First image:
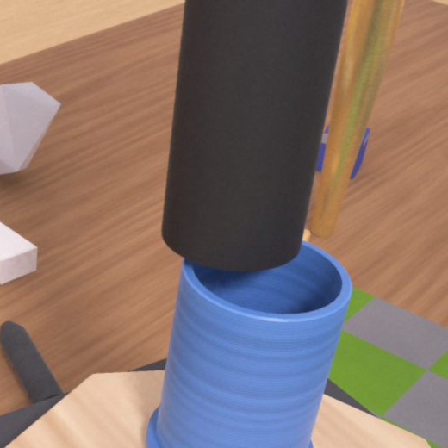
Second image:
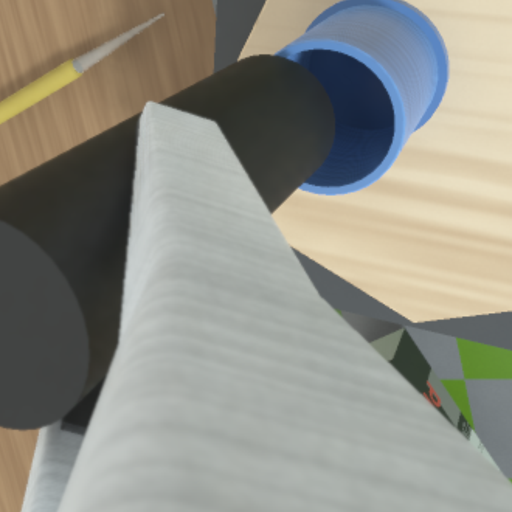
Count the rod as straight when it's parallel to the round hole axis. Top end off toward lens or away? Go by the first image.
away
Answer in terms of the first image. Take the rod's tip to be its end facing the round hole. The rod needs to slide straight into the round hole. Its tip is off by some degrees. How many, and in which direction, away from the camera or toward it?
2 degrees, toward the camera.
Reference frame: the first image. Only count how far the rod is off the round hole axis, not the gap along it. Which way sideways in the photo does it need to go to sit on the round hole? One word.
right
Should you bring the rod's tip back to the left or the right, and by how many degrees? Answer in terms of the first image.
The left, 2°
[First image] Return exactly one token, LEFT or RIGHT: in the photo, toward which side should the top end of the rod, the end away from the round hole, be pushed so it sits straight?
RIGHT
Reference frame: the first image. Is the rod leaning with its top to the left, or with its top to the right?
Top to the left
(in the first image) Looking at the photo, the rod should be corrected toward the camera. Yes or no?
Yes
